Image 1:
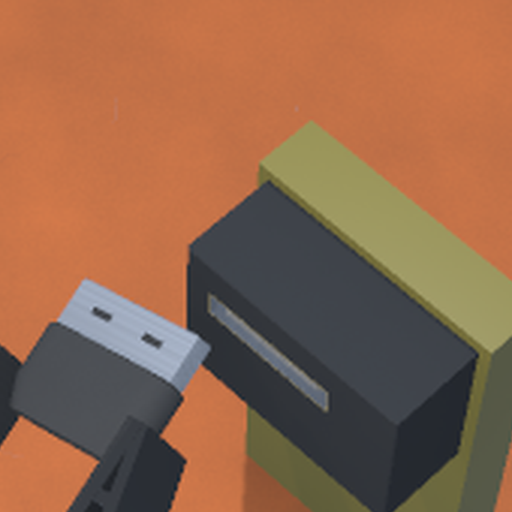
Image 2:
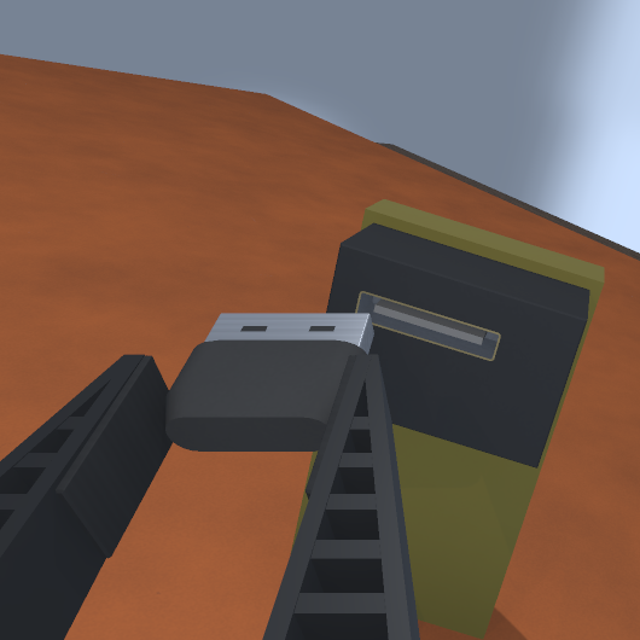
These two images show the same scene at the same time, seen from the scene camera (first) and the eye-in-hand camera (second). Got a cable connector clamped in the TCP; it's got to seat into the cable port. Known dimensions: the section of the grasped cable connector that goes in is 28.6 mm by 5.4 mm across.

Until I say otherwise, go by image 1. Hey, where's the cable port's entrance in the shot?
(268, 352)

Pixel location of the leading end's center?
(147, 312)

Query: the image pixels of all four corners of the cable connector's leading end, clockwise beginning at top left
(84, 276), (199, 335), (211, 348), (97, 289)

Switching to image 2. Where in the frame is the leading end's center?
(298, 323)

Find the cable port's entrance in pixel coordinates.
(427, 326)

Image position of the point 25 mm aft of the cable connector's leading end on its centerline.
(255, 422)

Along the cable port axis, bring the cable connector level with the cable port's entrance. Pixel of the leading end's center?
(314, 311)

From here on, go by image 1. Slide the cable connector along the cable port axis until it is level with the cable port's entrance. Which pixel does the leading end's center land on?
(177, 287)

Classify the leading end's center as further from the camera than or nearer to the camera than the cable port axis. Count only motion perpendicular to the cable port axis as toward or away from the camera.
further

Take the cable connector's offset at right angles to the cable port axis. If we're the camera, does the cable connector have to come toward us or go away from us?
toward us

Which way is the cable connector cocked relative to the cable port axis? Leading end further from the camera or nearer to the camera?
nearer

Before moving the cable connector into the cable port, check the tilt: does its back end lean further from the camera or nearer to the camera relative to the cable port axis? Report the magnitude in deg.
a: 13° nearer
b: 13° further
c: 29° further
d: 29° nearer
b

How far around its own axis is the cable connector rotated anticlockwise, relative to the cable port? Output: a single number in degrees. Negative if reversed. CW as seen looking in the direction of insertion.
+16

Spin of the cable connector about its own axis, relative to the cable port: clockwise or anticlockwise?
anticlockwise

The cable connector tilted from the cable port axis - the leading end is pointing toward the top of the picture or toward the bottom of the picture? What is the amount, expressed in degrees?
up, 17°
